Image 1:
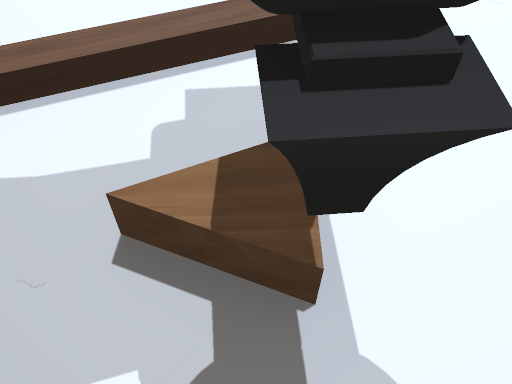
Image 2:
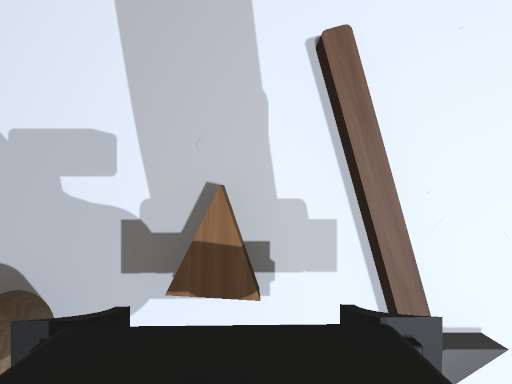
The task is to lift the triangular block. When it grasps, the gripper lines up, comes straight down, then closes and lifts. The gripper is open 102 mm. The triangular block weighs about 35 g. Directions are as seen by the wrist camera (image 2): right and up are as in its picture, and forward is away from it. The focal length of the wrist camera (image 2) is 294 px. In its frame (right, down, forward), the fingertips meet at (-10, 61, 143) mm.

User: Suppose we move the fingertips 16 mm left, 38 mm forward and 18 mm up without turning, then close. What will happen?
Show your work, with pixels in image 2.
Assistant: Open fingertips: (130, 262) and (296, 261)
Their height above the table: 32 mm
Way in: clear.
Between the pads: nothing. They close 6 mm short of it.
Answer: The fingers miss it, and close on air.

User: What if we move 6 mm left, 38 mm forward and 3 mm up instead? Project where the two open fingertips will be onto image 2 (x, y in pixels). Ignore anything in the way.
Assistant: (147, 288) and (312, 286)

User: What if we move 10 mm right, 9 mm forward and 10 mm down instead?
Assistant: (156, 330) and (353, 328)

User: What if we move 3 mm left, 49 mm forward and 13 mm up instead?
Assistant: (157, 266) and (313, 265)

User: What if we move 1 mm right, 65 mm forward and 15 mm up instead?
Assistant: (171, 257) and (315, 256)

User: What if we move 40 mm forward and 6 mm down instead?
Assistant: (157, 300) and (321, 299)

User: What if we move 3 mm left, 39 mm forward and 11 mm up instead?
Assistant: (152, 274) and (317, 273)

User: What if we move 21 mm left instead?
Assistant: (86, 319) and (296, 316)
